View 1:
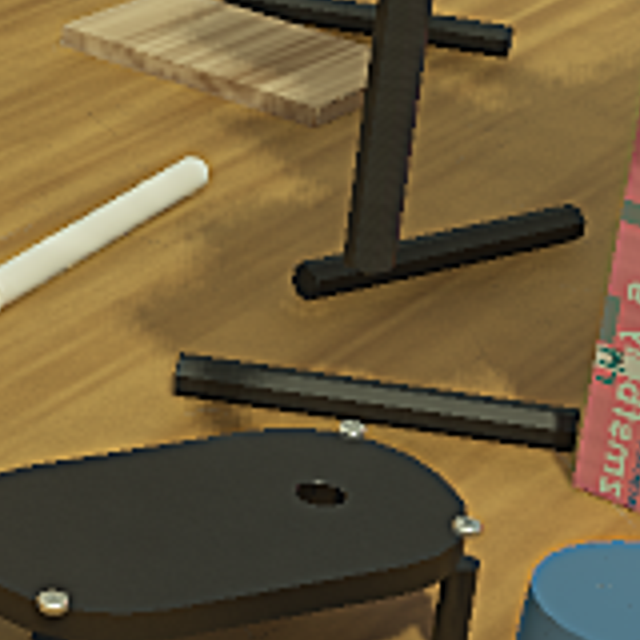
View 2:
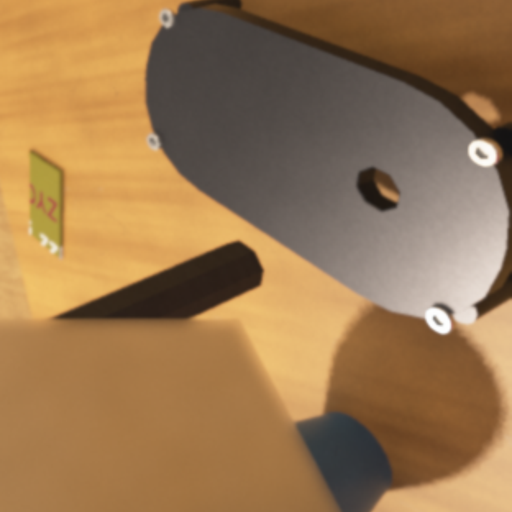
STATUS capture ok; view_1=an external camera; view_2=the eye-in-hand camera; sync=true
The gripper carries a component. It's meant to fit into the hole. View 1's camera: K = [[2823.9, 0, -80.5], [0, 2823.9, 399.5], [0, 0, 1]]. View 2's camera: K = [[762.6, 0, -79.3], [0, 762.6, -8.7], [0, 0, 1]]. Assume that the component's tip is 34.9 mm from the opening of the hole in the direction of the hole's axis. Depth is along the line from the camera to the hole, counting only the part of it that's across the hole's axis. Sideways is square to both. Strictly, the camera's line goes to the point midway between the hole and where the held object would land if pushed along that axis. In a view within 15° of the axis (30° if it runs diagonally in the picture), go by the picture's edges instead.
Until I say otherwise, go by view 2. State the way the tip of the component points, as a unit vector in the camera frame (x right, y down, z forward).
[0.89, -0.16, 0.44]
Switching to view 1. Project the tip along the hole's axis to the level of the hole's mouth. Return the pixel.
(337, 491)
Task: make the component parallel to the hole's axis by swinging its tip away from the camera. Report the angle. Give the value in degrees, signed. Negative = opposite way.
0
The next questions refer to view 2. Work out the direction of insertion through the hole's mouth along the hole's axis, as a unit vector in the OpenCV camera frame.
[0.89, -0.16, 0.44]
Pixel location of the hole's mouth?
(377, 189)
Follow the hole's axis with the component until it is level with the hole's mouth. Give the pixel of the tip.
(392, 198)
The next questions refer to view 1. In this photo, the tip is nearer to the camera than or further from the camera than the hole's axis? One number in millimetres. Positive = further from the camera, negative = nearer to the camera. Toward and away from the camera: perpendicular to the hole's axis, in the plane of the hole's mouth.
1.3
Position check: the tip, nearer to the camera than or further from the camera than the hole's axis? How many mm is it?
1.3 mm further
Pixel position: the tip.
(368, 264)
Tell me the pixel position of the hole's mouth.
(320, 493)
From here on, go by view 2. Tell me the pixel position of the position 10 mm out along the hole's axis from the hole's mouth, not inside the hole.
(339, 205)
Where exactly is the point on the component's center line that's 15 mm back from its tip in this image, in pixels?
(168, 297)
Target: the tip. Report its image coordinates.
(245, 263)
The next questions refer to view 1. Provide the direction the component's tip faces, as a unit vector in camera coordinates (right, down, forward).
[-0.06, 0.89, 0.45]
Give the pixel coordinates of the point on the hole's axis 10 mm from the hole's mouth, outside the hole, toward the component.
(329, 430)
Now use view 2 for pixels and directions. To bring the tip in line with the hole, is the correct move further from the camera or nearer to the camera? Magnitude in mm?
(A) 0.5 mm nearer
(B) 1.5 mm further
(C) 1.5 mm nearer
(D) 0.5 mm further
B
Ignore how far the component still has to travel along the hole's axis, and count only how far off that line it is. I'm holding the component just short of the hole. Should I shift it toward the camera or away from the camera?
I should shift it away from the camera.
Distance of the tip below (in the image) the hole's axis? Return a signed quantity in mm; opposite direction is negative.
2.1
